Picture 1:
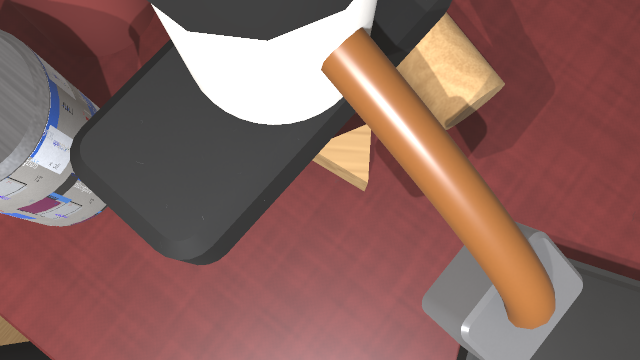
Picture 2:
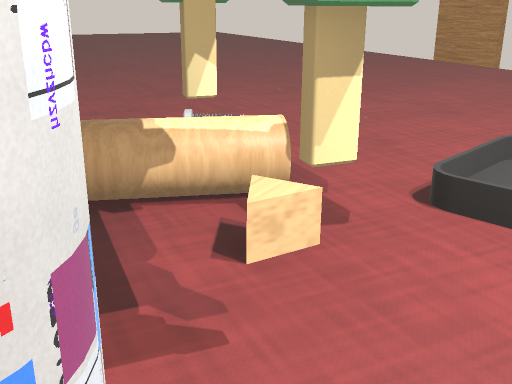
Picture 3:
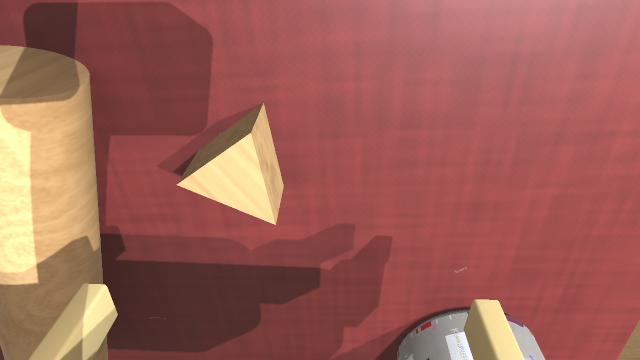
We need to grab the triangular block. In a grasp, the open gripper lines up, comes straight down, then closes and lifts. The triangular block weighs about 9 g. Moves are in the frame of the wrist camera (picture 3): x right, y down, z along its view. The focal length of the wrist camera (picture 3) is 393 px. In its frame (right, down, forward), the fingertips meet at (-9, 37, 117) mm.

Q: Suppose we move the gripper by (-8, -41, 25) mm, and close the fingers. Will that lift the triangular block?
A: Yes

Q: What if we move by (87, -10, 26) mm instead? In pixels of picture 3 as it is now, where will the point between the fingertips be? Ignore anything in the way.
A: (533, 254)

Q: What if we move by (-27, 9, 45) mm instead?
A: (232, 291)

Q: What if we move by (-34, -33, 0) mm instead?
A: (175, 194)
